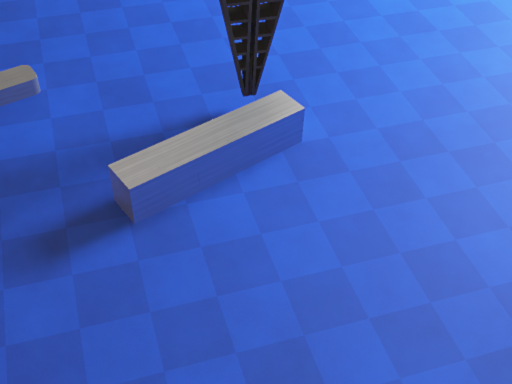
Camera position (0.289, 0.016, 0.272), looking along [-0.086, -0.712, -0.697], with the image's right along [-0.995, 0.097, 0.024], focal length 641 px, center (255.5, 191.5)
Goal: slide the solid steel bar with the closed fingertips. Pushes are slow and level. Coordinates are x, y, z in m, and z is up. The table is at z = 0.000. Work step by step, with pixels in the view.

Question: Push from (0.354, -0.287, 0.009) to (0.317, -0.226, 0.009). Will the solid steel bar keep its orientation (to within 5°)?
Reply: Center of mass: (212, 152)
Path: (90, 161) to (151, 230)
Looking along the push, its line passes 0.062 m right of the center of mass.
Pushing on the right turns it counterclockwise.
Answer: No.
